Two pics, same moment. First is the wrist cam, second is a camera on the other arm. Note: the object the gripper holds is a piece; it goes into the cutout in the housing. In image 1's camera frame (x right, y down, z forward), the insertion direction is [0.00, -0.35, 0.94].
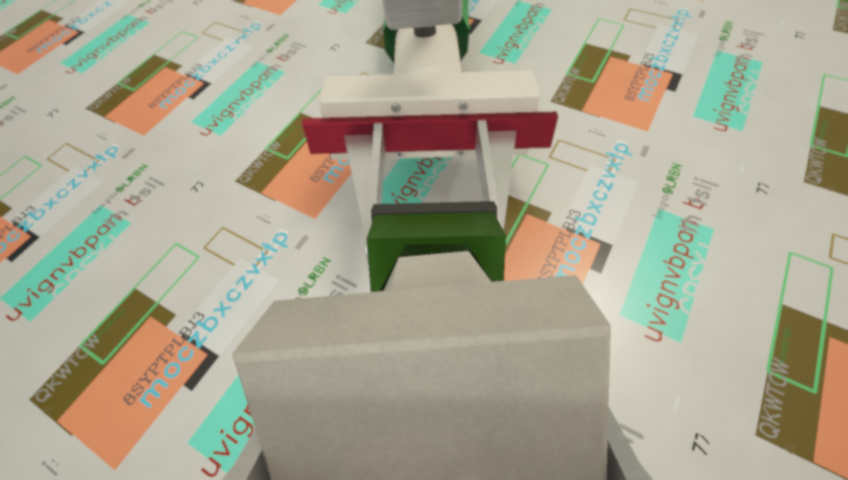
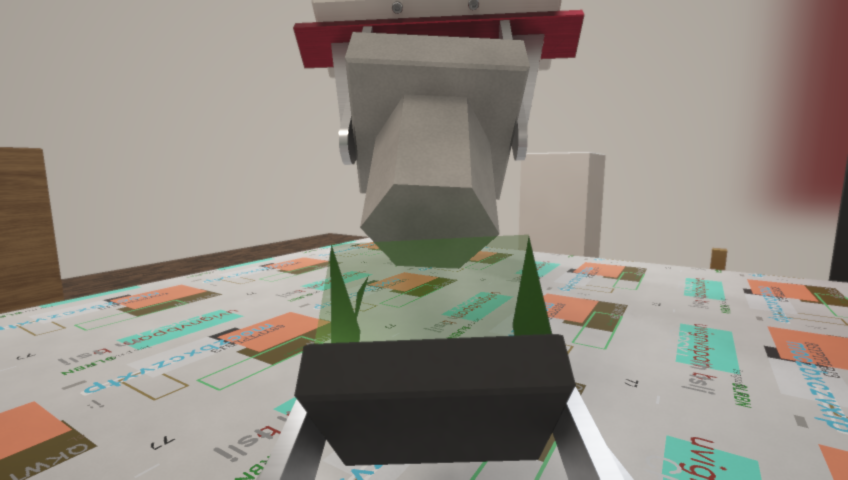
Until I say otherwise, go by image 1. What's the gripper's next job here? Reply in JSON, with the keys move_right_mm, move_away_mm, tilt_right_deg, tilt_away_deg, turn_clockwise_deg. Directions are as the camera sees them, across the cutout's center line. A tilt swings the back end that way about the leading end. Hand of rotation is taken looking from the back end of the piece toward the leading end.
{"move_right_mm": -0.5, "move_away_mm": 3.8, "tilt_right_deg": 3, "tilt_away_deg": 1, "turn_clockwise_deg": 5}
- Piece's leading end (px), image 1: (439, 307)
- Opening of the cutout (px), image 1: (437, 291)
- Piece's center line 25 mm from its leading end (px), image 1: (438, 357)
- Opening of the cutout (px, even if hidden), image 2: (433, 289)
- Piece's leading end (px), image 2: (429, 230)
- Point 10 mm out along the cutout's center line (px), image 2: (432, 260)
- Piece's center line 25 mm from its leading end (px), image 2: (431, 173)
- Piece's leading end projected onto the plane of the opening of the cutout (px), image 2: (431, 281)
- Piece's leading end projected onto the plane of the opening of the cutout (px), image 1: (437, 281)
